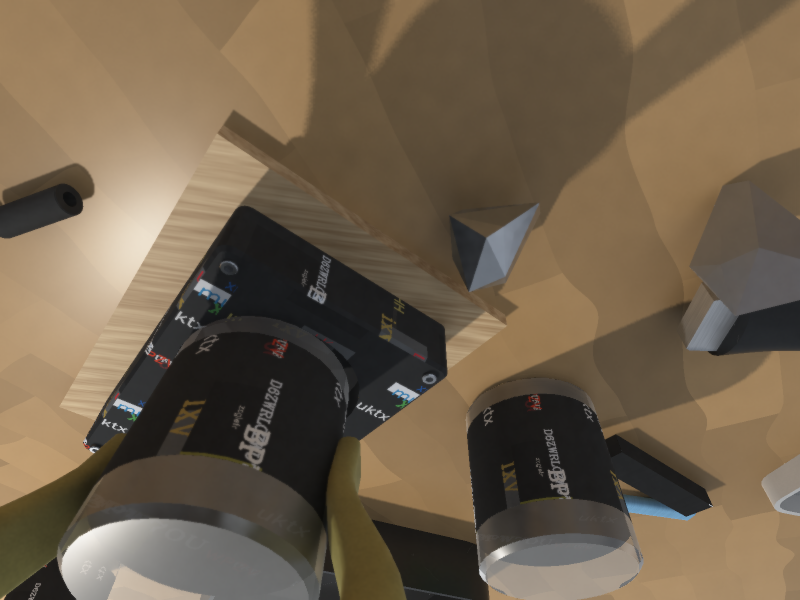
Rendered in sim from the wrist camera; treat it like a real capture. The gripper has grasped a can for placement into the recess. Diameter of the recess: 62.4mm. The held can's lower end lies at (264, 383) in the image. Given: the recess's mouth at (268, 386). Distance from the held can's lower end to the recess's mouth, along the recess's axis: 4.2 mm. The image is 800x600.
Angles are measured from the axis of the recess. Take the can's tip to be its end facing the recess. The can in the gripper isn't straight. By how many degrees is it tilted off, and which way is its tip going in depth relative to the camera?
9°, tip away from the camera

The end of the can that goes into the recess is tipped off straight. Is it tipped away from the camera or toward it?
away

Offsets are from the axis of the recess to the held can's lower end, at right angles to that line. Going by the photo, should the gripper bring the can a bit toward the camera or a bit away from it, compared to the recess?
A bit away from the camera, 6.7 mm.

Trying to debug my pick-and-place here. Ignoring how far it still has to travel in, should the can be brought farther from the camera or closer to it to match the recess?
Farther

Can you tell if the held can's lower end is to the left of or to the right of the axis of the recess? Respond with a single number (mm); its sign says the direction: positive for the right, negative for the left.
-1.5

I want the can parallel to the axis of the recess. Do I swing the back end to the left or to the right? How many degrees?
right, 3°

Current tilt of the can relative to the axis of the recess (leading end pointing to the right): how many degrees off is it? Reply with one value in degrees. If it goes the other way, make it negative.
+3
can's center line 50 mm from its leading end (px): (213, 522)
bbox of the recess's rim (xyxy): [173, 320, 359, 437]
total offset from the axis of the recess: 6.9 mm
